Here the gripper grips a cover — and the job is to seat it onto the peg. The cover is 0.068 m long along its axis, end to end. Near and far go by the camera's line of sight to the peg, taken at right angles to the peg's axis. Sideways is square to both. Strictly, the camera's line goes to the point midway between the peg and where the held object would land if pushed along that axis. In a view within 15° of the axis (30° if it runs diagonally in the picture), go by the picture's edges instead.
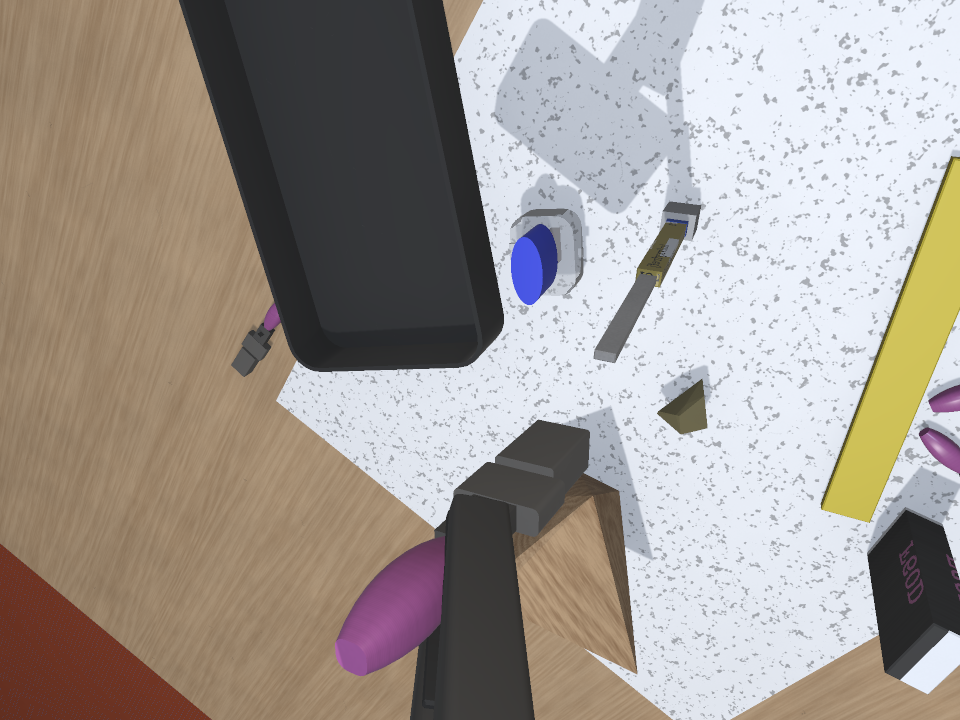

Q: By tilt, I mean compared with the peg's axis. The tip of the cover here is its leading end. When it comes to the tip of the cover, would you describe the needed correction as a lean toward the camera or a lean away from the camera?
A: Toward
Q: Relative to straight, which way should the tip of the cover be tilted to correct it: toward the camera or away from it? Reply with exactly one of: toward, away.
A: toward
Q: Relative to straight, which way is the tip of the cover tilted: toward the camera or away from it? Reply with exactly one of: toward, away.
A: away
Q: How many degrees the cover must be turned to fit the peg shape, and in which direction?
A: 6° clockwise
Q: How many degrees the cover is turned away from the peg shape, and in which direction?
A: 6° counterclockwise
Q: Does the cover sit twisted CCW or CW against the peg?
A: It sits twisted 6° CCW.
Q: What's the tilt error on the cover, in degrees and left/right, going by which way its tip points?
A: 9° right
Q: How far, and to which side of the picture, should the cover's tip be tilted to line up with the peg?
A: 9° to the left
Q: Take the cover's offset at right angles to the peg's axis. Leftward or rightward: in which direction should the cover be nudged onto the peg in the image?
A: Leftward
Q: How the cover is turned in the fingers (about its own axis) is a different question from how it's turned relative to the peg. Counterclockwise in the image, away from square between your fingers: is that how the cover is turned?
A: Yes
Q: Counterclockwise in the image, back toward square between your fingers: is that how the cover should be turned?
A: No
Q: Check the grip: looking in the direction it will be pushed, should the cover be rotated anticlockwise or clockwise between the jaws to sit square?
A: It should be rotated clockwise between the jaws.
